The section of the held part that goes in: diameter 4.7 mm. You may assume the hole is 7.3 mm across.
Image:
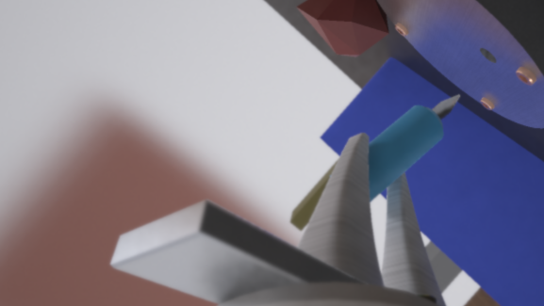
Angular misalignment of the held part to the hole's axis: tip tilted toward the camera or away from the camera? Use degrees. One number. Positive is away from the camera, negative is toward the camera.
+21.5
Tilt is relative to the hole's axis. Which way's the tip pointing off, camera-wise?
Away from the camera.
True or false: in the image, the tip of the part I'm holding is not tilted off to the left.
True
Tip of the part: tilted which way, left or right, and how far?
6.9° to the right
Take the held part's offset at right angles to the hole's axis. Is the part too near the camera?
Yes
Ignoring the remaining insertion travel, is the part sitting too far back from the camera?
No.
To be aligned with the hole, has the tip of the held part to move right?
No
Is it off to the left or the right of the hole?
right
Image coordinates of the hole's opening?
[488, 55]
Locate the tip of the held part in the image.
[459, 95]
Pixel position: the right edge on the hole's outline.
[496, 62]
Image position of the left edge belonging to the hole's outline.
[480, 48]
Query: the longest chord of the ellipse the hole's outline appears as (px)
21
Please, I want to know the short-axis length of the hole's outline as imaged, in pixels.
7
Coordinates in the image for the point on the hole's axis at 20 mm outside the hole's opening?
[448, 99]
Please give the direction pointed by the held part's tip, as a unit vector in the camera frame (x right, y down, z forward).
[0.71, -0.61, 0.35]
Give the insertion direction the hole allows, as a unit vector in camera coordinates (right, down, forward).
[0.66, -0.75, -0.02]
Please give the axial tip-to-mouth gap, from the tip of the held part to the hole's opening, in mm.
18.1
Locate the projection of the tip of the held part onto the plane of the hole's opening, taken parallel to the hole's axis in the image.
[496, 53]
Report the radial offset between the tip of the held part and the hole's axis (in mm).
7.1
